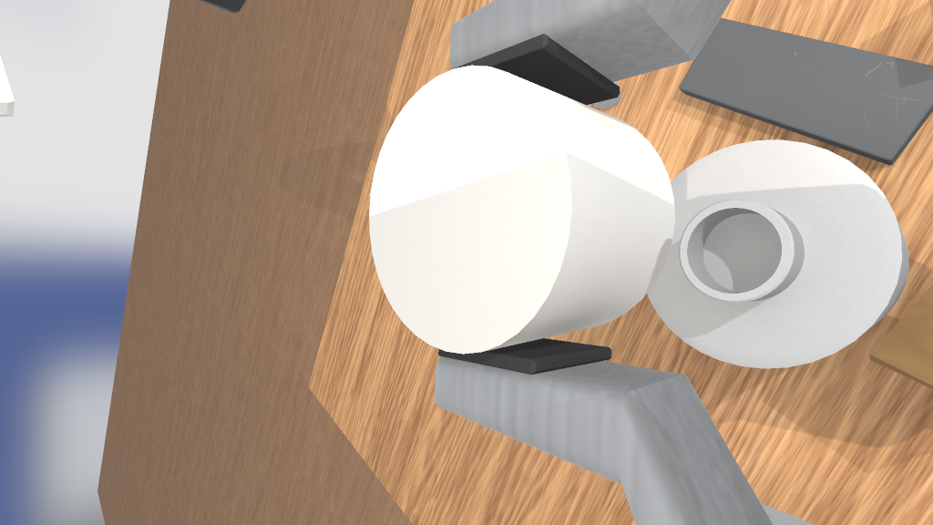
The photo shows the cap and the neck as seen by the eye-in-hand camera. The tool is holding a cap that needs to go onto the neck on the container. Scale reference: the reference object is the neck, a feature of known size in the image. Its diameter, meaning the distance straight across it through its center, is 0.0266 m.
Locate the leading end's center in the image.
(567,221)
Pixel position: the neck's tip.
(731,250)
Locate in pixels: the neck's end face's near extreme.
(789,260)
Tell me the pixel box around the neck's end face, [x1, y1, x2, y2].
[680, 200, 790, 300]
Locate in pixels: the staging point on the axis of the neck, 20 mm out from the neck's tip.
(705,246)
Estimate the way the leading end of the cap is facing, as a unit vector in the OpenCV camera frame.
[0.70, -0.02, 0.72]
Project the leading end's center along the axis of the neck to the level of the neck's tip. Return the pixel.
(722,248)
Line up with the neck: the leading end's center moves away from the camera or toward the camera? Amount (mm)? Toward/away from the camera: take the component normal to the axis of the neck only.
Toward, 2.3 mm
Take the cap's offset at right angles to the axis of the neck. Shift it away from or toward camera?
Toward
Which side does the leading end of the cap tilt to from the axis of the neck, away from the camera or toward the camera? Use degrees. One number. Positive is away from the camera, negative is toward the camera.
0
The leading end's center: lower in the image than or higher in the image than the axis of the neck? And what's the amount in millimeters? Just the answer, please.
0.0 mm
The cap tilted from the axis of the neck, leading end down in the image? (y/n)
No
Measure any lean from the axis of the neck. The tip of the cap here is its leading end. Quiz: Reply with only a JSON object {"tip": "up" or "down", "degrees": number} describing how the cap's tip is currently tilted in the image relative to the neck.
{"tip": "up", "degrees": 3}
